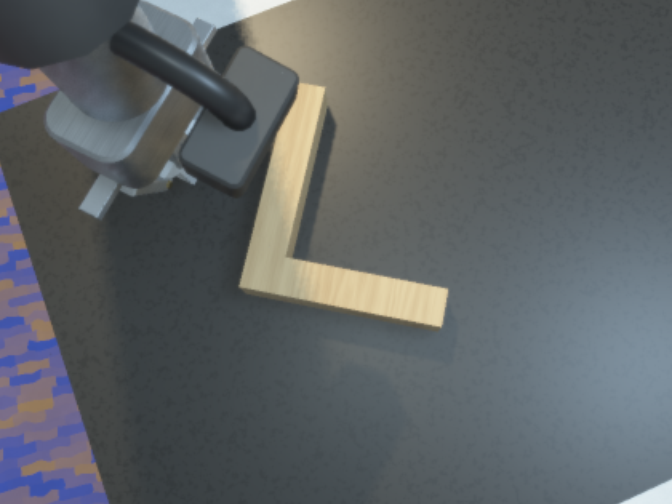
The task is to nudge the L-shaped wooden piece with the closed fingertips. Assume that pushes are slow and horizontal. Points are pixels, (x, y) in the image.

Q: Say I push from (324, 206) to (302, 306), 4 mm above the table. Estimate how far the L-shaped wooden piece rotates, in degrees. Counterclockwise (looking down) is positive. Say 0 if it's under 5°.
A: 0
